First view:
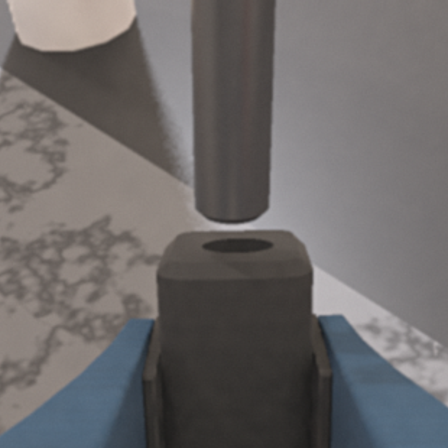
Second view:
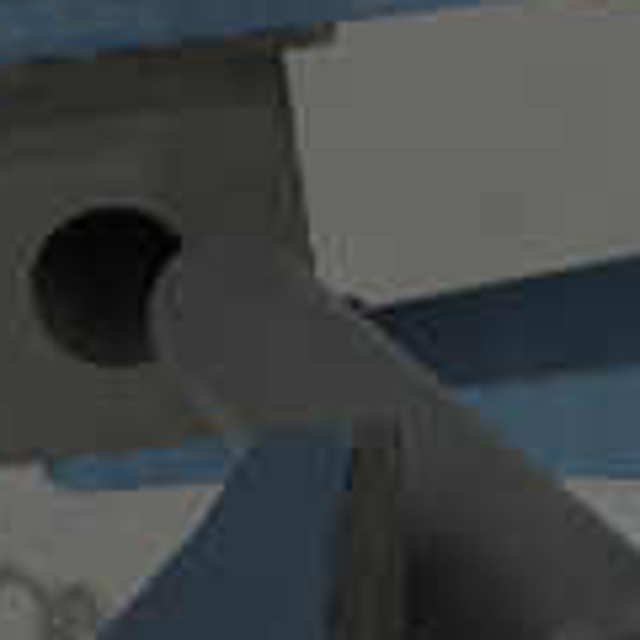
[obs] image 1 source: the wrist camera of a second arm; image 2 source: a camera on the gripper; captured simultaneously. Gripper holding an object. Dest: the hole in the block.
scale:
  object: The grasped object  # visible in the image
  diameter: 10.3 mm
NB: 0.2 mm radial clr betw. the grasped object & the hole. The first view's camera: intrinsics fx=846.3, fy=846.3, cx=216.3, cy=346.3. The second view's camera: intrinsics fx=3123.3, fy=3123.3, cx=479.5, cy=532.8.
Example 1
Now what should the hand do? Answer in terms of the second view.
Swing the object's rear end 12 deg left and 4 deg farther from the camera, pivoting on its tip. Shift the object 7 mm left and 1 mm farther from the camera. Then push it straight in.

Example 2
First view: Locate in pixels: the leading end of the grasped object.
[231, 213]

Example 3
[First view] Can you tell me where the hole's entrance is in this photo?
[237, 245]

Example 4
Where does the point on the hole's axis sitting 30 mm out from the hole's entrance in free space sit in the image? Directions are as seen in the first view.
[233, 26]

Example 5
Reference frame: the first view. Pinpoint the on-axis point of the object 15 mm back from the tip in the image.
[232, 102]

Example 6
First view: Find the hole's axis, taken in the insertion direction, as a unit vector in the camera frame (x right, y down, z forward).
[0.03, 0.95, 0.32]

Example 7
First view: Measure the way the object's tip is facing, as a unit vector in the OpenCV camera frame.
[0.00, 0.86, 0.51]

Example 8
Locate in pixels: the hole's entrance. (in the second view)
[115, 288]

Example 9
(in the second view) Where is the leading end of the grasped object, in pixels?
[227, 309]

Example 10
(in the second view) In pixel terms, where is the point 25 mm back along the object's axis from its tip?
[325, 408]

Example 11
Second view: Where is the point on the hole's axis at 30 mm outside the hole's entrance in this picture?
[102, 437]

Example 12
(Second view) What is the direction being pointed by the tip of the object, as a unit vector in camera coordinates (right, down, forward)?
[-0.29, -0.28, 0.92]

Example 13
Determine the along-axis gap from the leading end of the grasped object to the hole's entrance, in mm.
6

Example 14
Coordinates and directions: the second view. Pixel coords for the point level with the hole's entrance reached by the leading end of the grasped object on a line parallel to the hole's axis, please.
[226, 284]

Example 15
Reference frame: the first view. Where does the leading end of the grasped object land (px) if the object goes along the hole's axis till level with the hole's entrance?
[232, 255]

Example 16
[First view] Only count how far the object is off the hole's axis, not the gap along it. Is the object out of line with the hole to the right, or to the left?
left

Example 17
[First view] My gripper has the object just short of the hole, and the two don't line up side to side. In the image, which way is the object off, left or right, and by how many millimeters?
Left, 1 mm

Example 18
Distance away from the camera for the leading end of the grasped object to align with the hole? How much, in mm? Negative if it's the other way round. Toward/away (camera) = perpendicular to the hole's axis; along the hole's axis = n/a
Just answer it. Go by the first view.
7
